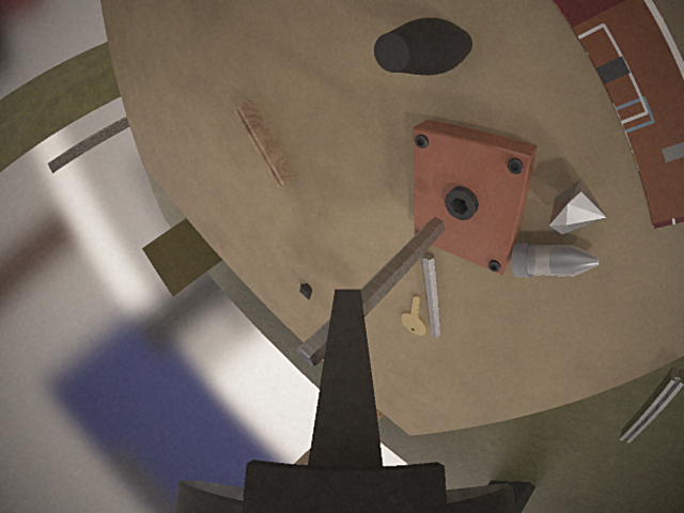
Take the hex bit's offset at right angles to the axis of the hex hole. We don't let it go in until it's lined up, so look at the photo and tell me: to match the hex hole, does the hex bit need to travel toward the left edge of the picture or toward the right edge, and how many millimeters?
Toward the right edge, 1.6 mm

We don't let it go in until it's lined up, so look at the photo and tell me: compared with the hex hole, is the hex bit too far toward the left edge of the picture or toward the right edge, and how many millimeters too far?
Toward the left edge, 1.6 mm

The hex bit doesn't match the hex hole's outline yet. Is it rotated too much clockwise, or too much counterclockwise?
It's rotated too much clockwise.

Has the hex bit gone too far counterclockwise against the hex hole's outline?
No

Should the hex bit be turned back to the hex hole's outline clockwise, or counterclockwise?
counterclockwise

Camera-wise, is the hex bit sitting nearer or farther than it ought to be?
farther

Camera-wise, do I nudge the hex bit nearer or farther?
nearer
